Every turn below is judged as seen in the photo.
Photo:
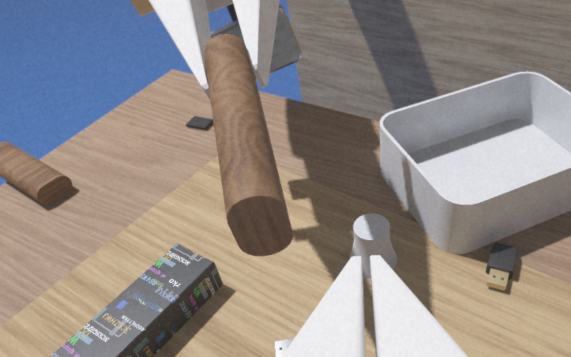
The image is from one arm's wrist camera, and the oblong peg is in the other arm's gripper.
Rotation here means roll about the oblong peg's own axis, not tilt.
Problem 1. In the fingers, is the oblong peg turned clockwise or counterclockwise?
clockwise
